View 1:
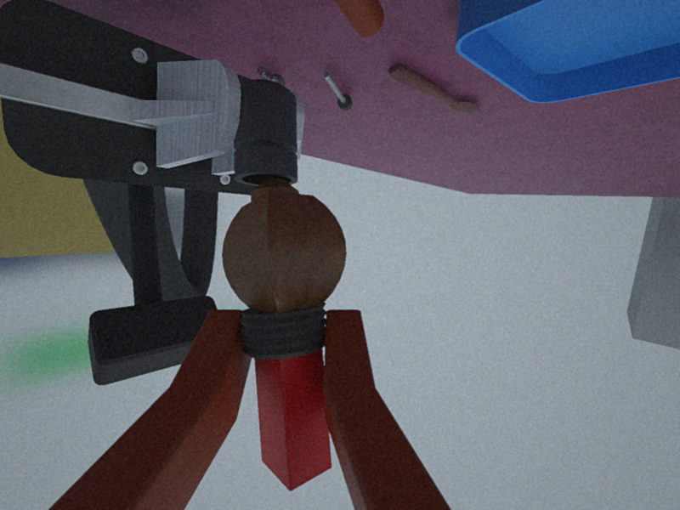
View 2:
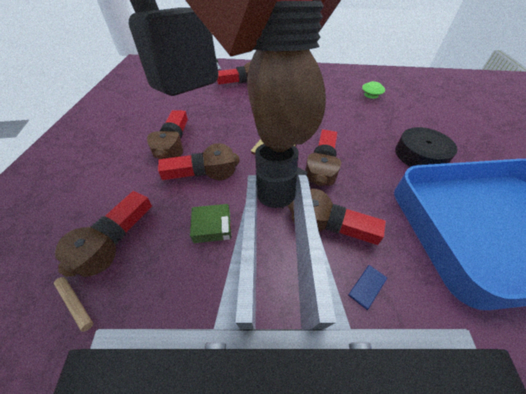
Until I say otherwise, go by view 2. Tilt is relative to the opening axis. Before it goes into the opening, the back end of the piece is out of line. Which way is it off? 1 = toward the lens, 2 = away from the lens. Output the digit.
2
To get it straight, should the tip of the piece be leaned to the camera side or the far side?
Lean it 5.0° to the far side.
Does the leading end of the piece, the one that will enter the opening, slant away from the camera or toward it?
toward
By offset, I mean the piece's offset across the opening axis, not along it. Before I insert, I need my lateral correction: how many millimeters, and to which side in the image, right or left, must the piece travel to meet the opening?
1.2 mm, left
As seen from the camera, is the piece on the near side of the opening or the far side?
far
